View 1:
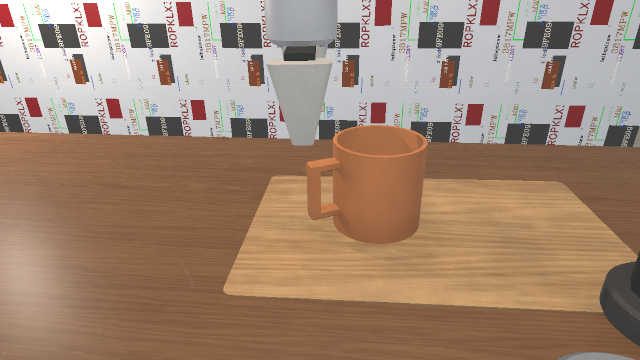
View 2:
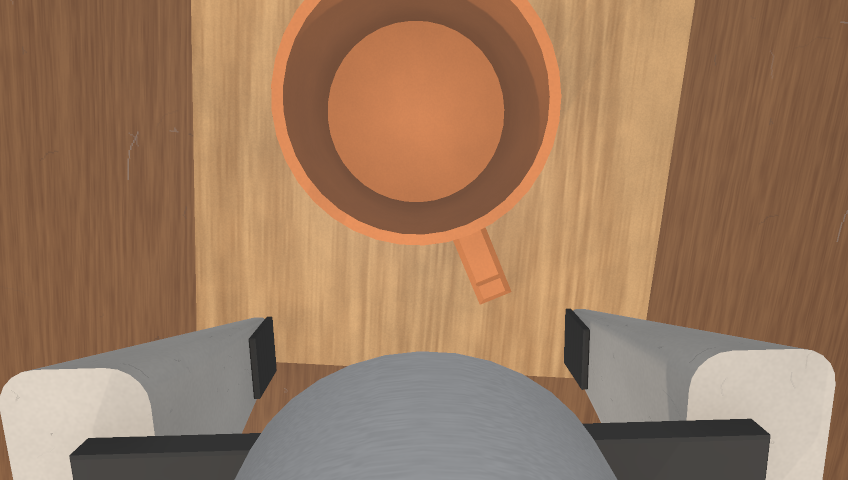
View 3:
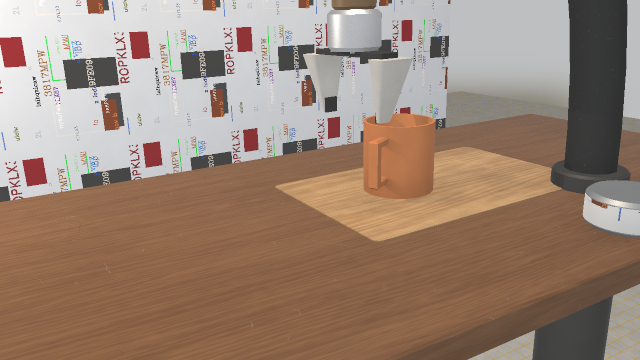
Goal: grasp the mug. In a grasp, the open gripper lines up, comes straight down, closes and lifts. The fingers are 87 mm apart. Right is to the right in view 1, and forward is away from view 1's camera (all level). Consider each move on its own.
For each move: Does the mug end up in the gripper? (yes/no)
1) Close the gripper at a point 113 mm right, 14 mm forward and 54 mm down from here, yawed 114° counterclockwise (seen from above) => yes
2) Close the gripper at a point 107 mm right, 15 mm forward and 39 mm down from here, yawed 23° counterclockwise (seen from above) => no
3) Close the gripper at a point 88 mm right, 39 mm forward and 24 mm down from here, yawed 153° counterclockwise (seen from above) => yes
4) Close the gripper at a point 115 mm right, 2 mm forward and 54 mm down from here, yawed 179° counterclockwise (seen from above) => no
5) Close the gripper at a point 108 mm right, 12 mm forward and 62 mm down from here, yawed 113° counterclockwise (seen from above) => yes
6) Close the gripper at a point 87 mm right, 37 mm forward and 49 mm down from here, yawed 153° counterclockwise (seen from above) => yes
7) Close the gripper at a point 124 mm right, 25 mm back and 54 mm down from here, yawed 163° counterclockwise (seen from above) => no
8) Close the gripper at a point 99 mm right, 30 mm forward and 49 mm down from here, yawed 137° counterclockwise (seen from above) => yes
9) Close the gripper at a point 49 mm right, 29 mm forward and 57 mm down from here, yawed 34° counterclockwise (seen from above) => yes
